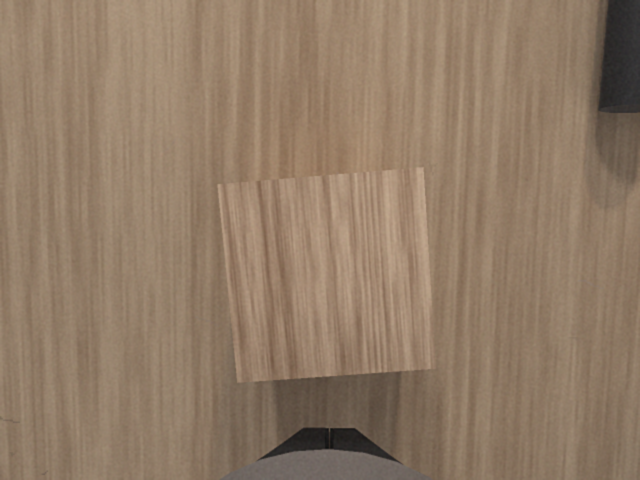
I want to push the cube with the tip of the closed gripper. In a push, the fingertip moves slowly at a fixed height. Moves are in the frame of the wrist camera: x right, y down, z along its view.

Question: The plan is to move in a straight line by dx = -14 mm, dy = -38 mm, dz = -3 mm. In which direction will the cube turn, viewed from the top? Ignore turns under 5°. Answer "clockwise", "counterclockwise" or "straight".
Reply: clockwise
